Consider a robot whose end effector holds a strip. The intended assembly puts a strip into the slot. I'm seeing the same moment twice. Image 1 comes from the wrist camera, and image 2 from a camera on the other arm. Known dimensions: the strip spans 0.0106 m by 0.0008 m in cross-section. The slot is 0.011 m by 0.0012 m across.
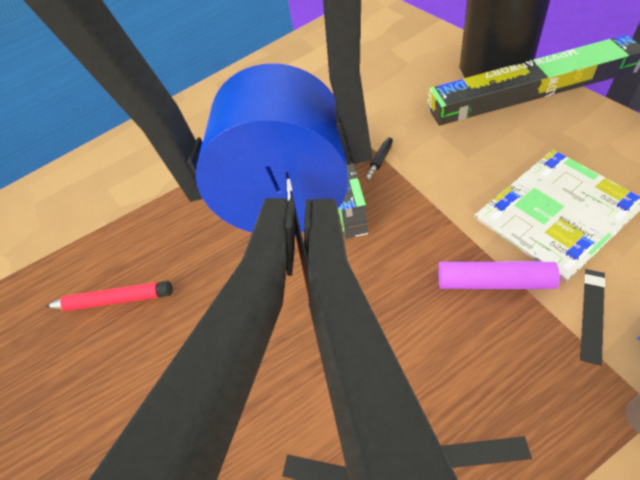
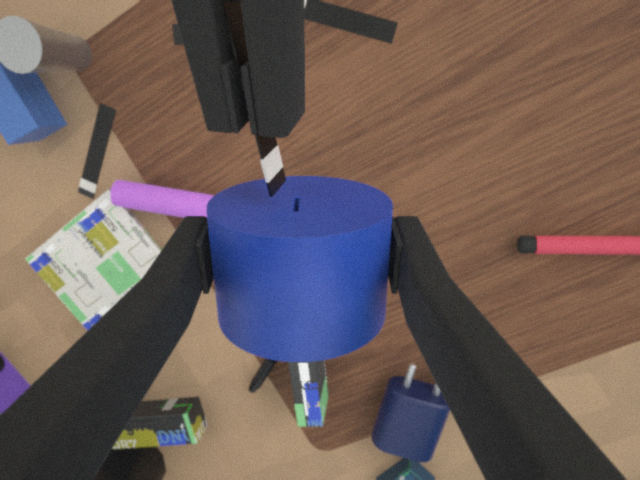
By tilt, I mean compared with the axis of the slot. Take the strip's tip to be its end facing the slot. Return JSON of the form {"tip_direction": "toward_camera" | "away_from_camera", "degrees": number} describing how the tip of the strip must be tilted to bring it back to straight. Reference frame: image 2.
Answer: {"tip_direction": "toward_camera", "degrees": 4}
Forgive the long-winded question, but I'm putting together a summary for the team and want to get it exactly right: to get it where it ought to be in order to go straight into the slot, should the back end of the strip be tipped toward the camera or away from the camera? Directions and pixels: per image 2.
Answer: Away
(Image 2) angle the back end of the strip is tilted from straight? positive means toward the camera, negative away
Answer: +4°
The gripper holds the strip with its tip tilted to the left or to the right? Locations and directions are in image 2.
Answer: The tip is tilted to the right.
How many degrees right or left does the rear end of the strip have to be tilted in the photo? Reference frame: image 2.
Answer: 11° right.
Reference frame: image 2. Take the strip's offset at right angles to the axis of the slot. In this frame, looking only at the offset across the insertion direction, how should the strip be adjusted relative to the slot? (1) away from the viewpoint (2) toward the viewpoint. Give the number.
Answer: 2
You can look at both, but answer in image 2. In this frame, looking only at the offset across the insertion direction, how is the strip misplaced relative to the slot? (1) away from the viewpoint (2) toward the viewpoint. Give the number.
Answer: 1
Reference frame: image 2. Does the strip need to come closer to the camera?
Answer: Yes.
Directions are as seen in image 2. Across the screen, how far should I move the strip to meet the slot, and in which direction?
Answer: 5 mm to the right
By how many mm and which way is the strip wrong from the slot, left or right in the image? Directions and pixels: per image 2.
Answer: 5 mm left
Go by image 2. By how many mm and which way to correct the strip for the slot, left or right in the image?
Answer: 5 mm right
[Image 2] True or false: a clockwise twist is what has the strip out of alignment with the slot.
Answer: True
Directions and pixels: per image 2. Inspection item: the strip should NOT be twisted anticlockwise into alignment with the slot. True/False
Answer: False
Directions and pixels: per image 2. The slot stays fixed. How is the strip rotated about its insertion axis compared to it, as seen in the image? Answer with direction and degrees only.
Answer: clockwise 16 degrees
